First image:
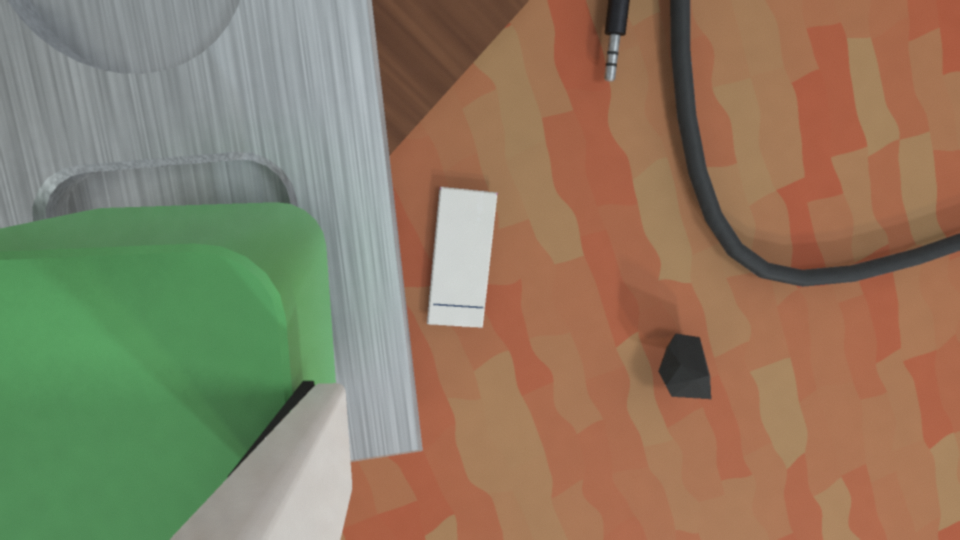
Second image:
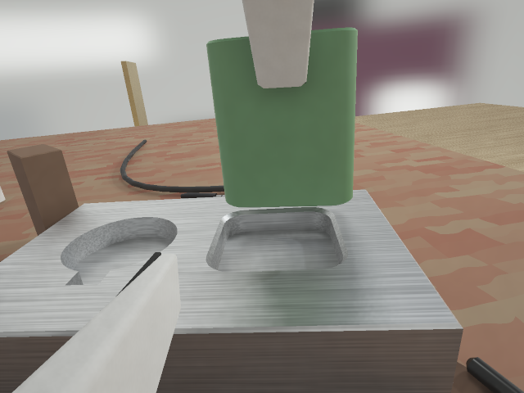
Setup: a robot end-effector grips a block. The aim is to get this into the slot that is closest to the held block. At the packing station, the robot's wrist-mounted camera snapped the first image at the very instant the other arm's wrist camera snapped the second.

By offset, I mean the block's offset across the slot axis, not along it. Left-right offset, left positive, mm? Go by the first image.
-11 mm

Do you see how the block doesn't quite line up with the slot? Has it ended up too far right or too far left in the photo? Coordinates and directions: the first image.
It's ended up too far right.

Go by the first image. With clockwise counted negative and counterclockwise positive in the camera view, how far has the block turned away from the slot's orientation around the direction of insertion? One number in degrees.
-3.7°

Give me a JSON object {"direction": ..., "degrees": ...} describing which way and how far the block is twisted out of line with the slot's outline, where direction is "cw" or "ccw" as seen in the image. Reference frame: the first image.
{"direction": "cw", "degrees": 3.7}

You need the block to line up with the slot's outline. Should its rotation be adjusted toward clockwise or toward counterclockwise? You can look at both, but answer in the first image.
It should be adjusted toward counterclockwise.

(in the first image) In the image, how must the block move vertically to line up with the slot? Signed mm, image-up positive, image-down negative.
+7 mm

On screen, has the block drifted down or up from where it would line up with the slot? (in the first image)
Down

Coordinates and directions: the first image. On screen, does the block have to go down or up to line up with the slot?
Up
